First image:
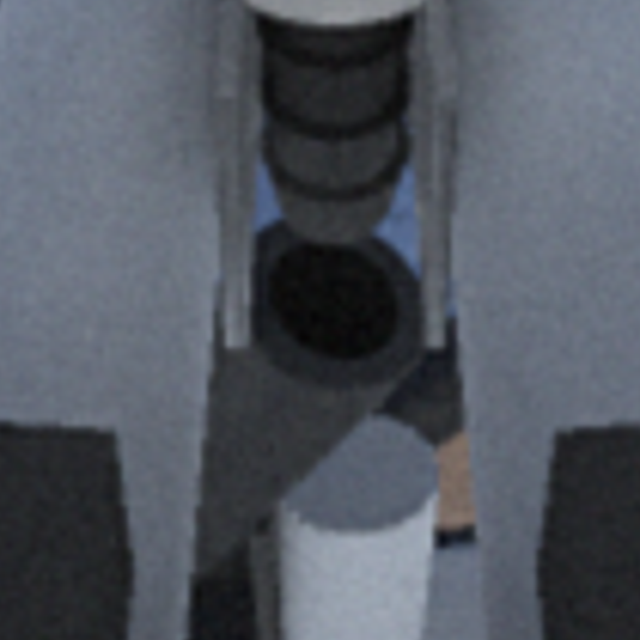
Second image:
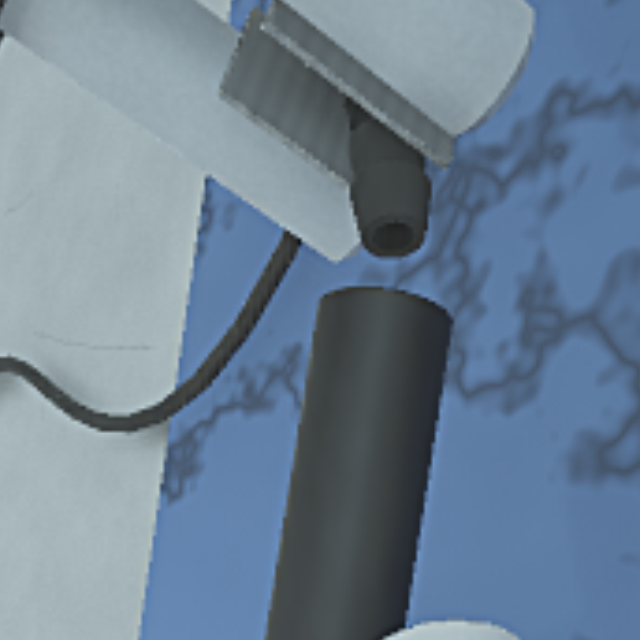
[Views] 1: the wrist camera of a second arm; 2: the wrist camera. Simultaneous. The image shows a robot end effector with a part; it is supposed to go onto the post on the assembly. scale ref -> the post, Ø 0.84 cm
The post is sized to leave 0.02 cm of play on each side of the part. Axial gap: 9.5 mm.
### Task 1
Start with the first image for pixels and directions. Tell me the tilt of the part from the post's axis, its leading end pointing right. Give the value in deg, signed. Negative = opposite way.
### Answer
+21

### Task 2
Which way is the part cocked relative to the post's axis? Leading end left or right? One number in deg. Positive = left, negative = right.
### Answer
-21

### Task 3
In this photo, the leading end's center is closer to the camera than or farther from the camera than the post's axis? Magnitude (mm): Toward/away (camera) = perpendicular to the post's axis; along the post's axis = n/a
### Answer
2 mm closer

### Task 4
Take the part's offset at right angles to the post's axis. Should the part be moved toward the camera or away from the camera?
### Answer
away from the camera

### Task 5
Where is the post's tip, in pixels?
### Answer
(335, 197)

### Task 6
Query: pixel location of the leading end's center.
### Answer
(334, 299)

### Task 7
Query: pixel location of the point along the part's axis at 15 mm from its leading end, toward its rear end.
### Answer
(256, 393)

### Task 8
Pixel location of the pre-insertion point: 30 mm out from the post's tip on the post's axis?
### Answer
(335, 416)

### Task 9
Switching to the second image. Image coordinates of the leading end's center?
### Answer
(385, 311)

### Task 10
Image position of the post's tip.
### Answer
(393, 237)

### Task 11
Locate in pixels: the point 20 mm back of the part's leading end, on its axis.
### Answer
(353, 514)

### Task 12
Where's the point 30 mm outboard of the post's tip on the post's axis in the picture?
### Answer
(411, 505)

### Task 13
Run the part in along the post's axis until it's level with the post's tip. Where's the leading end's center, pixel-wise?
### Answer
(380, 231)

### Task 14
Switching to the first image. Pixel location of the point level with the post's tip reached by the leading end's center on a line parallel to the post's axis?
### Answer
(334, 219)
